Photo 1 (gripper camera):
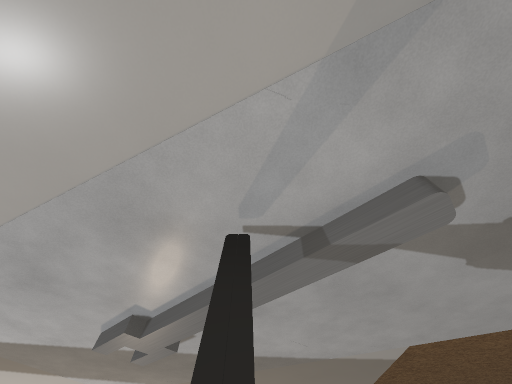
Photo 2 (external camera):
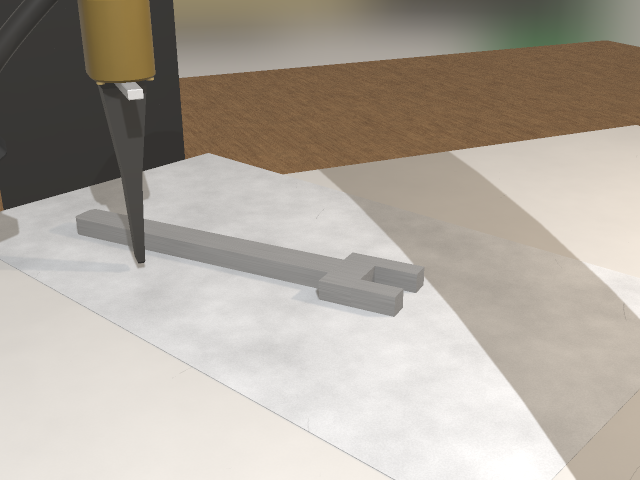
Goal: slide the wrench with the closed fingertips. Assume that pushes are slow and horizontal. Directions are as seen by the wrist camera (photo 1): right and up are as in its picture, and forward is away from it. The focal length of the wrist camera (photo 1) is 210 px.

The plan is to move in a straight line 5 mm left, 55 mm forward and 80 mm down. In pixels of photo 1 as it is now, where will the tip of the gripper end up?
(237, 323)

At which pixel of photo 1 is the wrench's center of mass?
(214, 305)

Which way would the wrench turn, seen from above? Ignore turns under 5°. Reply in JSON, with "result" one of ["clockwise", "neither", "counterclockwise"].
{"result": "clockwise"}
